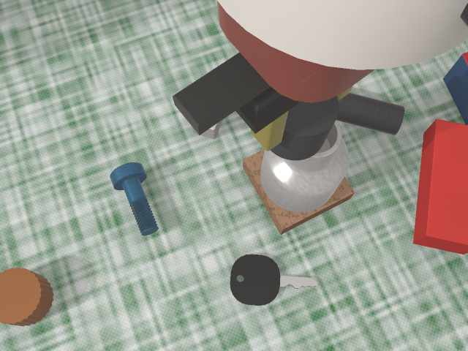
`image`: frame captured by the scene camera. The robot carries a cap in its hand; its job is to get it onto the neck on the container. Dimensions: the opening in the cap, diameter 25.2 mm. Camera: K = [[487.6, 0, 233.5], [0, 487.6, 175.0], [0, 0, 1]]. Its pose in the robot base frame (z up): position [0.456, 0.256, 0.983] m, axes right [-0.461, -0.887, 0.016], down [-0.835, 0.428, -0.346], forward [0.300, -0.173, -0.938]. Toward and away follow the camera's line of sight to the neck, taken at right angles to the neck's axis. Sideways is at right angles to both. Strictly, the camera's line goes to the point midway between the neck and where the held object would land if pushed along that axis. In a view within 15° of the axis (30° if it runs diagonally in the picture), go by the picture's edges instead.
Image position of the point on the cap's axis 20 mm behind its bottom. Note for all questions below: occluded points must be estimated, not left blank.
x=301, y=108

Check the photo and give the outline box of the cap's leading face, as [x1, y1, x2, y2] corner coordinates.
[261, 102, 325, 160]

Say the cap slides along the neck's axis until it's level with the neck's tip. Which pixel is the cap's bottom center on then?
x=293, y=131

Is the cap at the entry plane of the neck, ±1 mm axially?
yes

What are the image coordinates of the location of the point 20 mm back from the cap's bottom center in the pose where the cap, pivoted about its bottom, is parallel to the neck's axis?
x=299, y=109

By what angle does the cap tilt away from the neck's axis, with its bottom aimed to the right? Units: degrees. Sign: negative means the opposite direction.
-2

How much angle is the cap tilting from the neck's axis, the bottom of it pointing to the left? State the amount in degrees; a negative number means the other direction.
2

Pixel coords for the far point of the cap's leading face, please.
x=302, y=104

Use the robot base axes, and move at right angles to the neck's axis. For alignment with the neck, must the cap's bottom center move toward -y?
yes

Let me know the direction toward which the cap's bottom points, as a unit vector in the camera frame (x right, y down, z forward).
[-0.05, 0.37, 0.93]

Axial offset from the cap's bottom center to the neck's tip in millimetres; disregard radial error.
1 mm

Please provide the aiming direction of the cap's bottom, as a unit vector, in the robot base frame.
[0.00, 0.05, -1.00]

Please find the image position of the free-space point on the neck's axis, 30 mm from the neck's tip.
x=329, y=99

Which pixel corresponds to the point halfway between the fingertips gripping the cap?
x=300, y=112

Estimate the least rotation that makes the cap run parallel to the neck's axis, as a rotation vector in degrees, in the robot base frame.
[-3, 0, 0]

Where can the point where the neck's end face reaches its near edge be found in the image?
x=308, y=154

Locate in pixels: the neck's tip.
x=316, y=132

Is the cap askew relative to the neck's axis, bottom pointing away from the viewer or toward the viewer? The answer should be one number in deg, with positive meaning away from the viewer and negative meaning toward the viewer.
-2

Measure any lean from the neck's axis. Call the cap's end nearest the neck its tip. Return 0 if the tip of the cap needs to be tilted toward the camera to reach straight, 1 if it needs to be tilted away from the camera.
1

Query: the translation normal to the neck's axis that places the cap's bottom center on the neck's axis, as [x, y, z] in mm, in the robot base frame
[-5.1, -8.9, 0.0]

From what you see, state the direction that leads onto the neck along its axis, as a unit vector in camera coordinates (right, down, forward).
[-0.02, 0.35, 0.94]

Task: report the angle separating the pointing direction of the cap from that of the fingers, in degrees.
4°

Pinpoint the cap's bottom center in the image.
x=293, y=130
